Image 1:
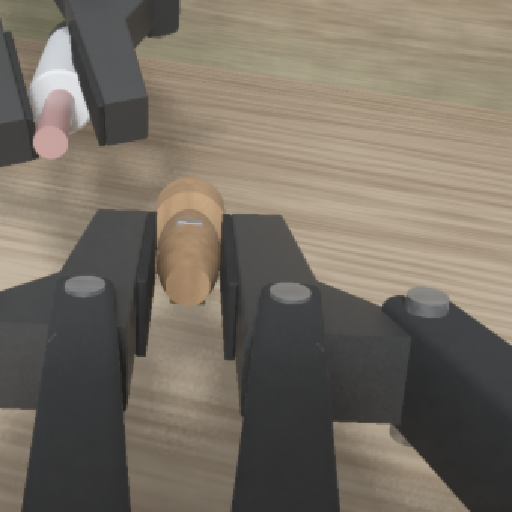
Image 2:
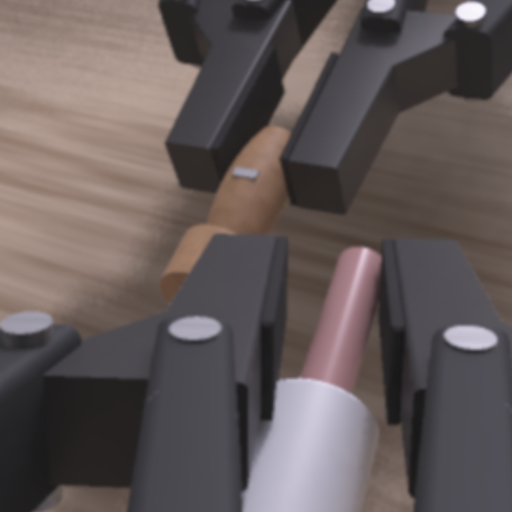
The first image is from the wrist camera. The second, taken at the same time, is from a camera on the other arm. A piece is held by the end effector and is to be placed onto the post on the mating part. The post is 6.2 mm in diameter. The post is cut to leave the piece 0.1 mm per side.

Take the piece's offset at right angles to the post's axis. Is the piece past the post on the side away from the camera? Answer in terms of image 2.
Yes
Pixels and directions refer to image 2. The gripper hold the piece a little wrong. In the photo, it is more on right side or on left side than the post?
Left side
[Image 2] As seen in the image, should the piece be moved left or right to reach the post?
Right
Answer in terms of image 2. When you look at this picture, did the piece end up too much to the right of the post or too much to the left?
left
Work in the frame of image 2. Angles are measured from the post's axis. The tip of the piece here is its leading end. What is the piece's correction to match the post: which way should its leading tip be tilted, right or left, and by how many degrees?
Right, 2.7 degrees
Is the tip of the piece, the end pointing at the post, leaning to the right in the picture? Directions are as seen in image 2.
No
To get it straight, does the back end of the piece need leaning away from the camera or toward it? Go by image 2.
Away from the camera
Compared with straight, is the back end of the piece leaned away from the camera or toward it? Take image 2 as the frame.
Toward the camera
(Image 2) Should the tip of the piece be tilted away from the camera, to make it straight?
No
